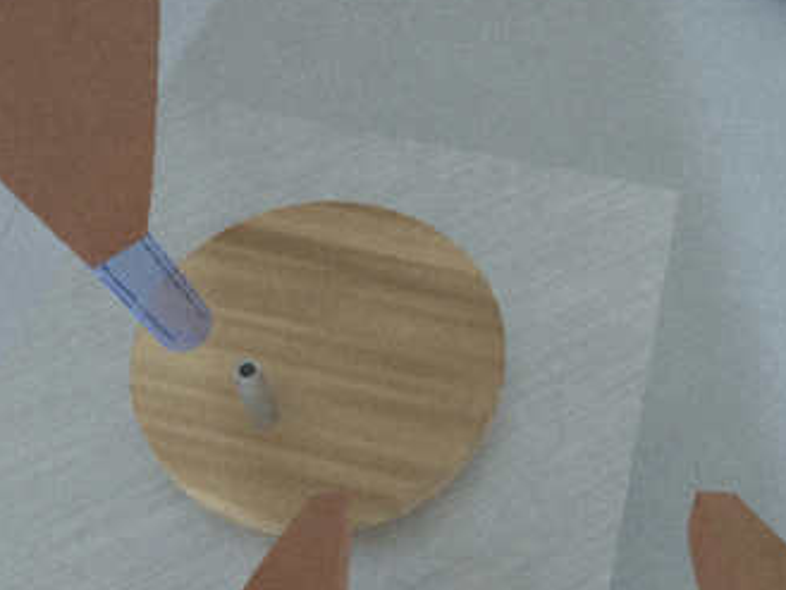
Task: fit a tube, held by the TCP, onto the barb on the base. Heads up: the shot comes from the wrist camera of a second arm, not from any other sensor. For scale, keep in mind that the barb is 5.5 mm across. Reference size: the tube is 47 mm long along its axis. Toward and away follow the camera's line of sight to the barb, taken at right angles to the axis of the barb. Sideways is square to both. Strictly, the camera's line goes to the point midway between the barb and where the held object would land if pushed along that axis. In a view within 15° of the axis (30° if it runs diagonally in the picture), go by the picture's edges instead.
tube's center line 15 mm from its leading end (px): (144, 279)
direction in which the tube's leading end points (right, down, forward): [0.11, 0.43, 0.90]
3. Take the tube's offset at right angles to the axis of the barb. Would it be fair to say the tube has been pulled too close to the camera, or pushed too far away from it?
pulled
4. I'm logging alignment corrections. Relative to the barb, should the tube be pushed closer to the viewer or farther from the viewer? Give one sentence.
It should be pushed farther from the viewer.
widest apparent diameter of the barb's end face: 27 px
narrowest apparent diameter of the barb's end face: 22 px
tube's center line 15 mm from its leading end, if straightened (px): (158, 264)
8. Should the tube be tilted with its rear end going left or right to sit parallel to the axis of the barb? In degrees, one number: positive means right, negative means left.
9
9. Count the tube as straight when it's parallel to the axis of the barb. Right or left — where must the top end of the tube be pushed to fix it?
It must be pushed to the right.
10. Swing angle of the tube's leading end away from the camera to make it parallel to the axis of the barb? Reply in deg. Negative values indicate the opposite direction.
-5
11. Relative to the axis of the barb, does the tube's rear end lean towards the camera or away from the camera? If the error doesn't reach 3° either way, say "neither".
towards
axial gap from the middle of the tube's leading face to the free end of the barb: 20.0 mm
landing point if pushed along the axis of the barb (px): (215, 393)
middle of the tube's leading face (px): (185, 326)
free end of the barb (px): (247, 370)
